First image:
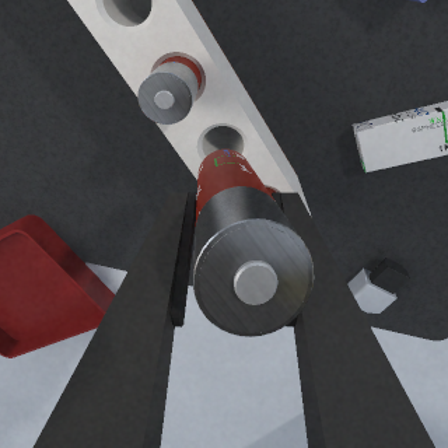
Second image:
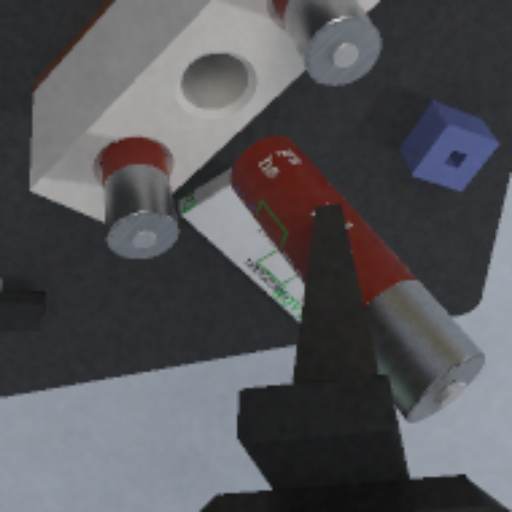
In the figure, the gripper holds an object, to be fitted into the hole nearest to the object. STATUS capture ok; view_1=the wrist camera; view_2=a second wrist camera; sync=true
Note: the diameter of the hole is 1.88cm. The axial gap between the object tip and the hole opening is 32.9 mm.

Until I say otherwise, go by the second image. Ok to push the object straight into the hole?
No. Tilt the object's rear end 16 degrees left and 5 degrees closer to the camera, pivoting on its tip. Shift the object 0.50 cm left and 0.17 cm closer to the camera. Then guide it straight in.
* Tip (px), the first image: (224, 175)
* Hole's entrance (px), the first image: (222, 147)
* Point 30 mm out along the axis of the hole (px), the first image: (220, 183)
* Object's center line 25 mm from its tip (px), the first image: (231, 197)
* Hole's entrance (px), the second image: (216, 86)
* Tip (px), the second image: (262, 165)
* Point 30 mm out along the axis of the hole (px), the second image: (238, 159)
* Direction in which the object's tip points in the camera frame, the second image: [-0.53, -0.60, 0.60]
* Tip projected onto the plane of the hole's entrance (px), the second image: (235, 85)
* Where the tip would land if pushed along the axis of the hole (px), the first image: (226, 137)
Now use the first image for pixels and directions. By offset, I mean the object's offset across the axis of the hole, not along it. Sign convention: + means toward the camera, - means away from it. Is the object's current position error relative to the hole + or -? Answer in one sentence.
The error is +.
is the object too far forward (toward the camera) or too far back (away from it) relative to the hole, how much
too far forward, 5.0 mm
